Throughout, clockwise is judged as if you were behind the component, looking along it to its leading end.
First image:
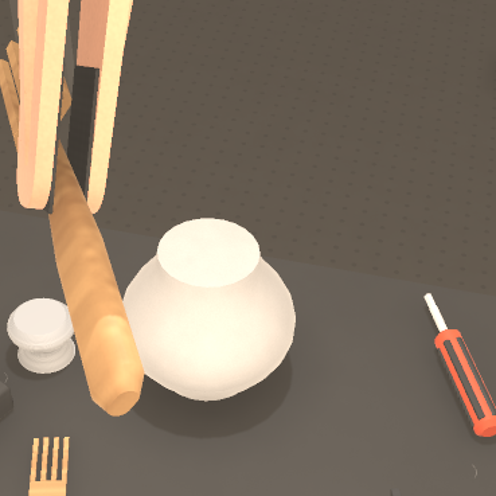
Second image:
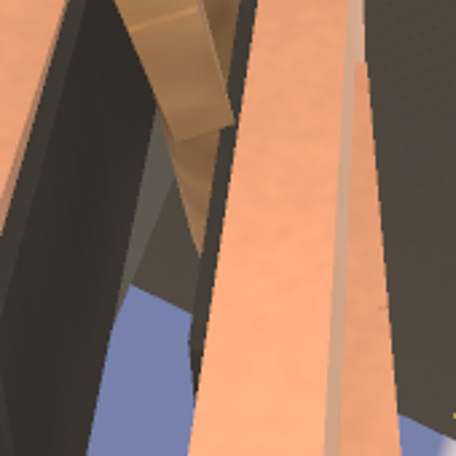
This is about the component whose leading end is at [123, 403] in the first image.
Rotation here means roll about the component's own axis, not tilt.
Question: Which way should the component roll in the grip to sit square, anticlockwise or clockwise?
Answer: Clockwise
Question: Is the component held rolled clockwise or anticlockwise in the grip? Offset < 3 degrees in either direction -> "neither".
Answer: Anticlockwise
